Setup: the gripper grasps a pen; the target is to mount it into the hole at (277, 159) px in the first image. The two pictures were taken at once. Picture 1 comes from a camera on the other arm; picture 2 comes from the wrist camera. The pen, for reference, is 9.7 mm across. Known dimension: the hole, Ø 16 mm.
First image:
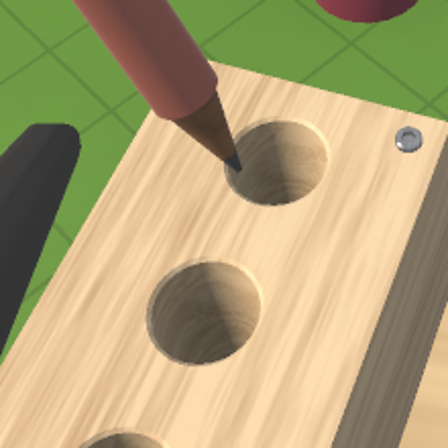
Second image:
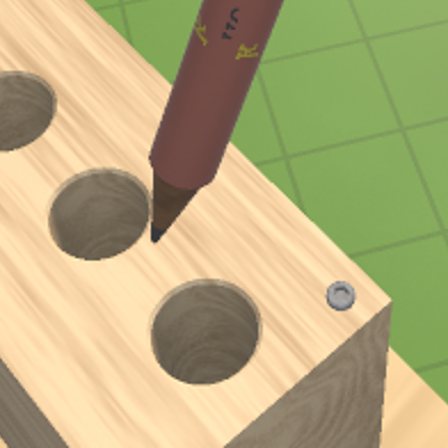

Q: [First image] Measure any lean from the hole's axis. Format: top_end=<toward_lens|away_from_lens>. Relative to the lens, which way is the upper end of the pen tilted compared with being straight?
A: top_end=away_from_lens
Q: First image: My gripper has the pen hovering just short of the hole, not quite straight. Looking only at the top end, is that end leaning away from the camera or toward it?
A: Away from the camera.
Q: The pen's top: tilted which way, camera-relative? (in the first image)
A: Away from the camera.
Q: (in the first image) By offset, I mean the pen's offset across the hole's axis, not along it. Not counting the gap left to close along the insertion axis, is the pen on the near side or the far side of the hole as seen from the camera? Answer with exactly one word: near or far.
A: near
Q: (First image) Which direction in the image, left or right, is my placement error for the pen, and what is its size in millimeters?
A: Left, 5.9 mm
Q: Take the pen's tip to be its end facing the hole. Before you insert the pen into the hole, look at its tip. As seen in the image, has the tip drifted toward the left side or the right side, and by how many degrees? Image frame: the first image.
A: The right side, 15 degrees
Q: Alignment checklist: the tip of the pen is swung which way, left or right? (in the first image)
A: right
